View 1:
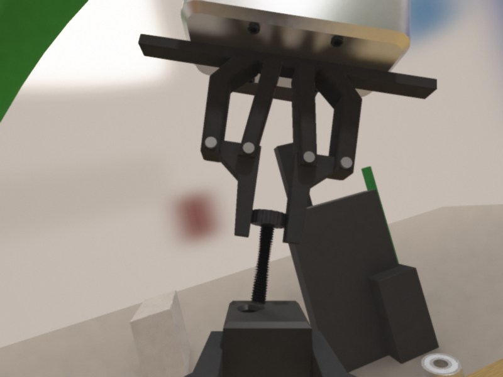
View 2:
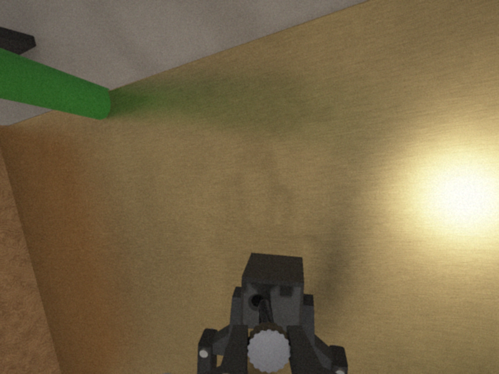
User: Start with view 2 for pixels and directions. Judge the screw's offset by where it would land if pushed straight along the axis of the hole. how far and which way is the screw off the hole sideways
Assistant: 4 mm right
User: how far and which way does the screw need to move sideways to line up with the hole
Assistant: 4 mm left
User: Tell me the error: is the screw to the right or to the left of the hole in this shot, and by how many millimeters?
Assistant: To the right, 4 millimeters
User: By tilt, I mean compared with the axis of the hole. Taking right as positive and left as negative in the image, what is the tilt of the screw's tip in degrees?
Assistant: -6°
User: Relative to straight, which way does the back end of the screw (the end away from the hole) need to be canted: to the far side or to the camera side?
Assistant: Far side
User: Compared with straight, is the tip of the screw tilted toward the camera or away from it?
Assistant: The tip is tilted 10° away from the camera.
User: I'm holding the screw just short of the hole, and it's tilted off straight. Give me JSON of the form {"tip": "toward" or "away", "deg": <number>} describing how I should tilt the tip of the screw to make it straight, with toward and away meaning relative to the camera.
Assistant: {"tip": "toward", "deg": 10}
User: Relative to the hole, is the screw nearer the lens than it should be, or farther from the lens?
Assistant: Nearer
